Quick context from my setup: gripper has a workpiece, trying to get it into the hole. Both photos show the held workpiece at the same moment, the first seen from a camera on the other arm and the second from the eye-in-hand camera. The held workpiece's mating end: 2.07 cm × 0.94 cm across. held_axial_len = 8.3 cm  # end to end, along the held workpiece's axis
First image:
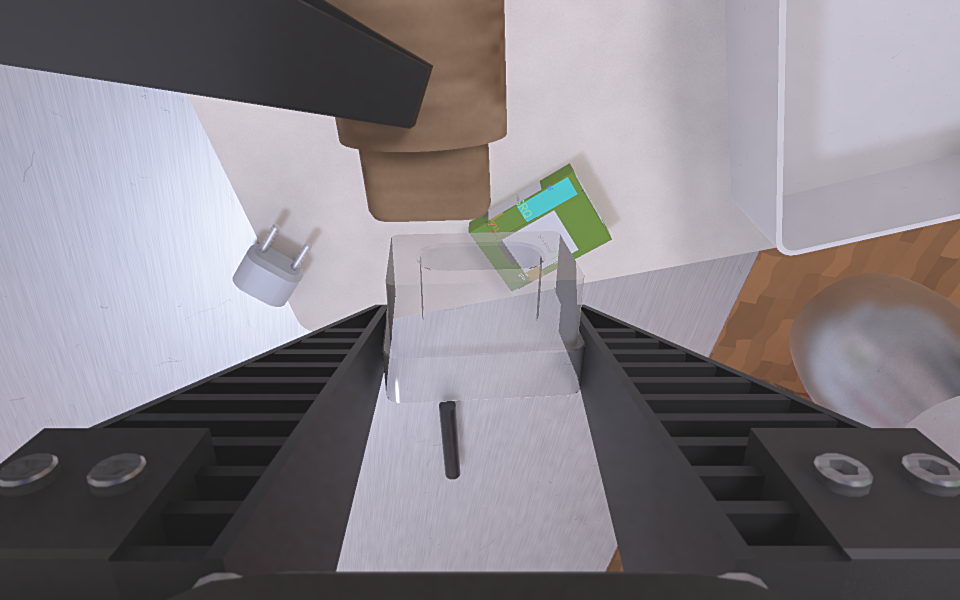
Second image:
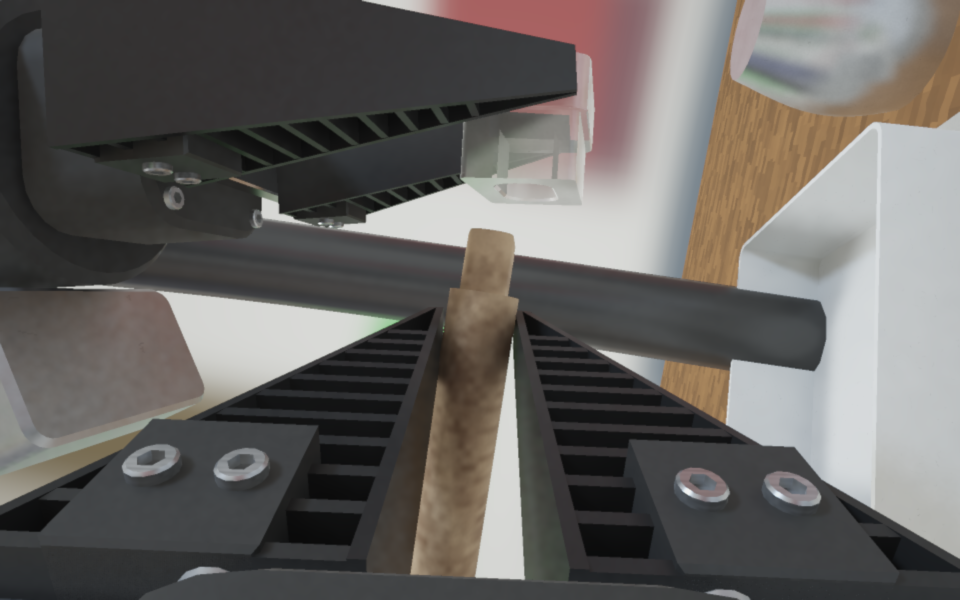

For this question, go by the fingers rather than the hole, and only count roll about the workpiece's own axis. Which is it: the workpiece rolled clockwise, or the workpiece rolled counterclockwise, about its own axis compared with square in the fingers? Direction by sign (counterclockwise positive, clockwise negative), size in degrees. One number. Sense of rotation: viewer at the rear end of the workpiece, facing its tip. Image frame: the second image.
5
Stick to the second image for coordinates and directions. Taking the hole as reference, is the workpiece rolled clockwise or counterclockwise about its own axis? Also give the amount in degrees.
clockwise, 7°
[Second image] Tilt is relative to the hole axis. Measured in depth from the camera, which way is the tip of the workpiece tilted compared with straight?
Away from the camera
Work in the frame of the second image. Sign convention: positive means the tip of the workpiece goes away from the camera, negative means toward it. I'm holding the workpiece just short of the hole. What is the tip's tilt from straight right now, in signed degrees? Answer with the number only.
3
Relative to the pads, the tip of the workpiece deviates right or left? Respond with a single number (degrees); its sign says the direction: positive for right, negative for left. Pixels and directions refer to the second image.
6
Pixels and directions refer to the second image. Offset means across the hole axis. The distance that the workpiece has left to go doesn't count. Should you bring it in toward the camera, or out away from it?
Out away from it
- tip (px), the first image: (430, 209)
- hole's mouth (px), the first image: (481, 255)
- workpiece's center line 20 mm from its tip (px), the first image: (418, 87)
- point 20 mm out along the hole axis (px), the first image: (482, 148)
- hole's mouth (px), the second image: (527, 193)
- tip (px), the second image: (493, 236)
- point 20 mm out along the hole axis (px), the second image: (522, 280)
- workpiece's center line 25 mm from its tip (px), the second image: (475, 351)
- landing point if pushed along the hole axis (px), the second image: (496, 185)
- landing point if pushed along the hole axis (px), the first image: (432, 268)
